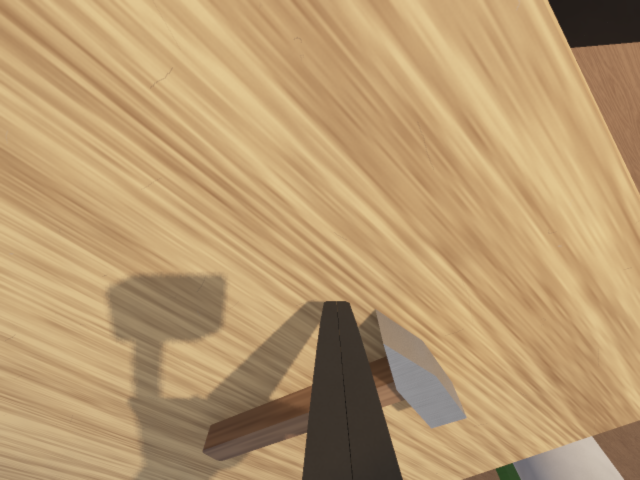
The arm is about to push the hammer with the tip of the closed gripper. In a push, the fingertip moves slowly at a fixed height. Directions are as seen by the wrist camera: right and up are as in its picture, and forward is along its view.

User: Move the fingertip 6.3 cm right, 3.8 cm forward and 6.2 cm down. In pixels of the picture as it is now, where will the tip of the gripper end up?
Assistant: [439, 395]

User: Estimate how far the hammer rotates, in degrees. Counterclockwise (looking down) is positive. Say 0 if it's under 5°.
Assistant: -35
